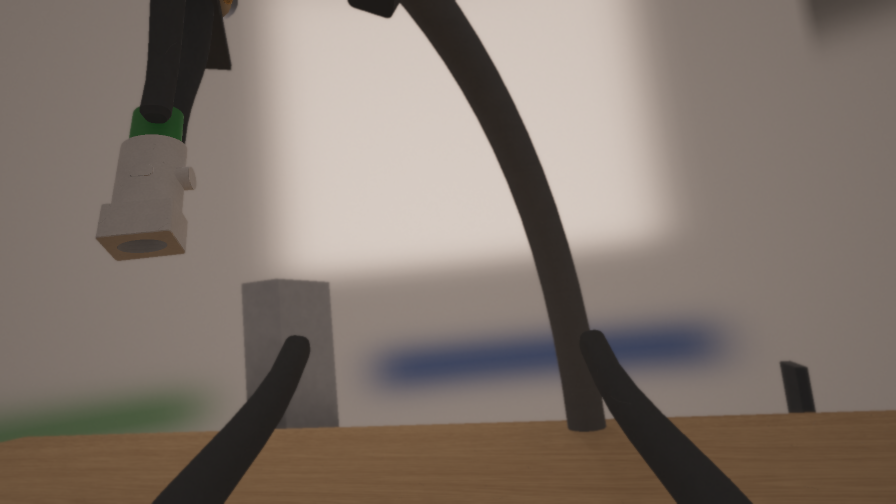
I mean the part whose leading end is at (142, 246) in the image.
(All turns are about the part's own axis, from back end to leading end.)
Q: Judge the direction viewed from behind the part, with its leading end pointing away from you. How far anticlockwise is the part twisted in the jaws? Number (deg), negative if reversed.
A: -6
